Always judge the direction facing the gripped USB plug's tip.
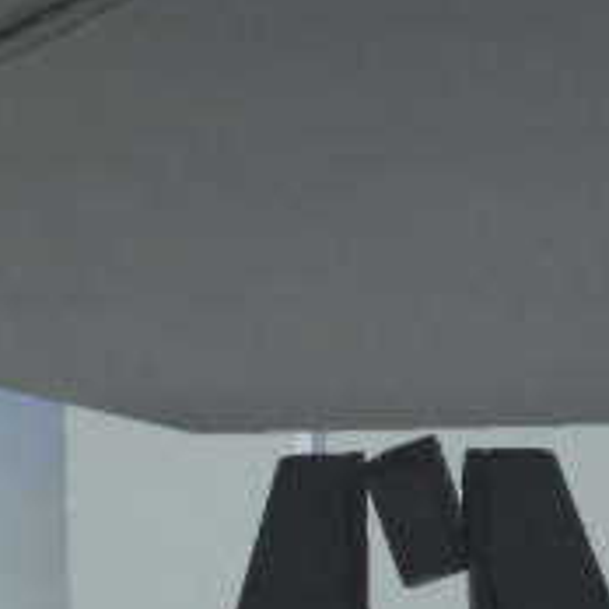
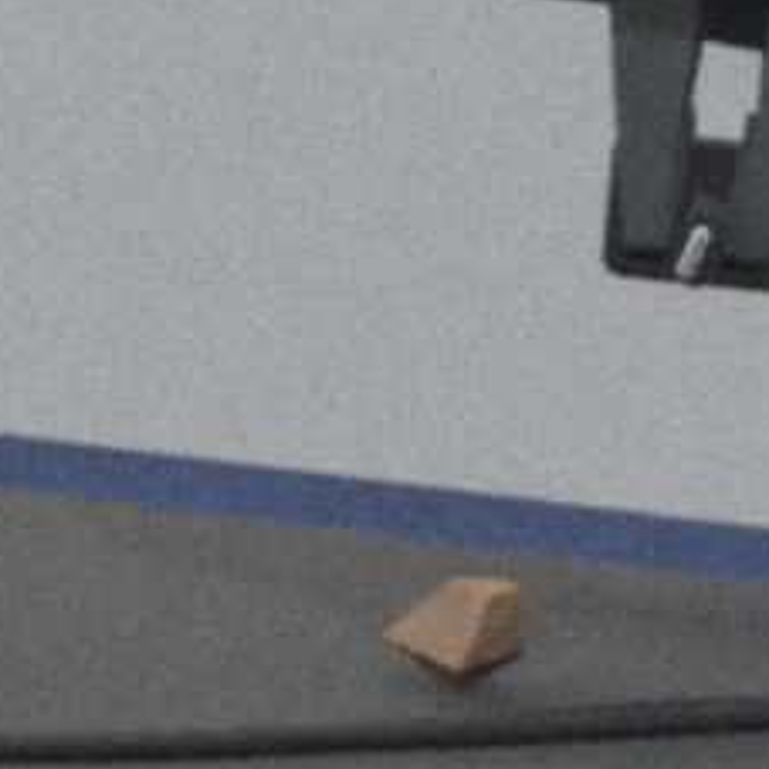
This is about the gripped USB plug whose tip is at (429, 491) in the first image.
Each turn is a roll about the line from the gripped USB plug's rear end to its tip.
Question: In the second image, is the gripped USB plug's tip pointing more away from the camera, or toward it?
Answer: toward
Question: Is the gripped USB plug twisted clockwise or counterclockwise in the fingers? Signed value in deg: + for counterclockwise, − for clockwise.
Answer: -18
